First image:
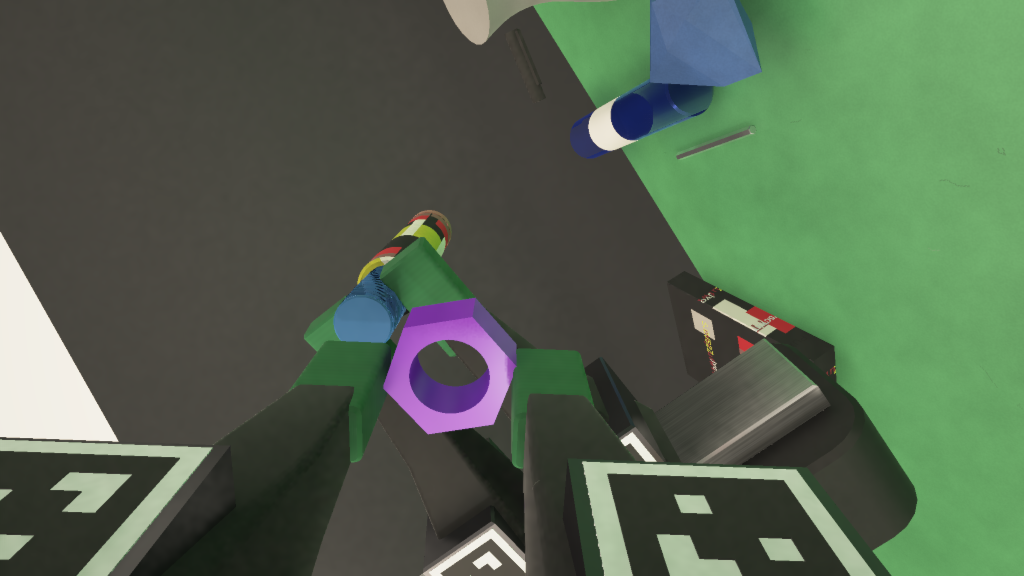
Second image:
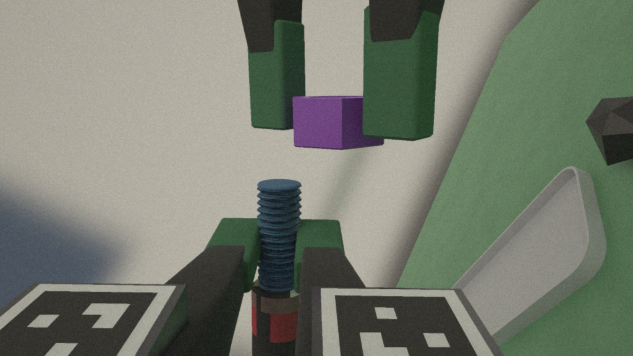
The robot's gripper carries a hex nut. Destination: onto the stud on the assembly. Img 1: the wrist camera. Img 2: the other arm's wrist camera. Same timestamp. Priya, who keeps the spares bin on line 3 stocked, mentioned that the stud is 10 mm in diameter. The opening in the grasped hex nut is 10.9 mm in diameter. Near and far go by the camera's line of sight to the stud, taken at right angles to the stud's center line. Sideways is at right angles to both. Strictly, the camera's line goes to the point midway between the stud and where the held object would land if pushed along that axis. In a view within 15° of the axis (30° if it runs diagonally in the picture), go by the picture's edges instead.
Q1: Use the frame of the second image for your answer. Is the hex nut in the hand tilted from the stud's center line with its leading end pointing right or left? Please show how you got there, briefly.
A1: Leading end at (336, 142)
10 mm back along its center line: (336, 88)
If it were straight, that would be at (338, 88)
The difference has a component of 1.8 px left
At about 5.45 px/mm, that's 1.8 / 5.45 = 0.3 mm
Its rear end leans asin(0.3 / 10) = 2° that way, so its leading end points right
So: right

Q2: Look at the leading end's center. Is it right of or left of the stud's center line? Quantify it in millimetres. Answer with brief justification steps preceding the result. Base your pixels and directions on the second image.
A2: Leading end at (336, 142), stud at (279, 182)
Gap along the axis ≈ 10.0 mm
Pushed straight on, it lands at (335, 194)
Its miss has a component of 55.8 px right
Scale that way ≈ 4.86 px/mm
Offset = 55.8 / 4.86 = 11.5 mm
So: right, 11.5 mm

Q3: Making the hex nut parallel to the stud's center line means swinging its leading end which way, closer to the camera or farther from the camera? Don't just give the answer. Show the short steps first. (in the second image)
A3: If it were straight, the hex nut would be seen about 84° from end-on
It's seen about 82° from end-on
Its rear end leans 84 - 82 = 2° closer to the camera, so its leading end points farther from the camera
So: closer

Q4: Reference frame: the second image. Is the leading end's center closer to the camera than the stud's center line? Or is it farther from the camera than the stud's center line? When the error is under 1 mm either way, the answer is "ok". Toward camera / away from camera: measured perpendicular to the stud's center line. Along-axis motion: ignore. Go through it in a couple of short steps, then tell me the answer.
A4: The second image: leading end at (336, 142), stud at (279, 182)
The first image: leading end at (454, 352), stud at (362, 324)
Let g be the gap along the axis, d the offset away from the second image's camera, and s the offset to the right in the second image
s ≈ 11.5 mm
In the second image it looks 7.6 mm out along the axis: 0.98 g + 0.2 d - 0.01 s = 7.6
In the first image it looks 13.3 mm across the axis (right is positive): -0.97 d + 0.25 s = 13.3
Solving: g = 10.1 mm, d = -10.7 mm
So: closer

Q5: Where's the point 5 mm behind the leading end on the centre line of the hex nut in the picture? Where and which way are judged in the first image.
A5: (451, 366)

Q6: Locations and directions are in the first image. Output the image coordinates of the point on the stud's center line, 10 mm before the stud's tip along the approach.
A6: (347, 344)

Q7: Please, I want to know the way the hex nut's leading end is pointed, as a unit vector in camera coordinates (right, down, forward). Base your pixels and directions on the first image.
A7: [0.00, -0.30, 0.96]

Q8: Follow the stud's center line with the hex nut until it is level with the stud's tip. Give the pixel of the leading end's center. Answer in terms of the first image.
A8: (459, 331)
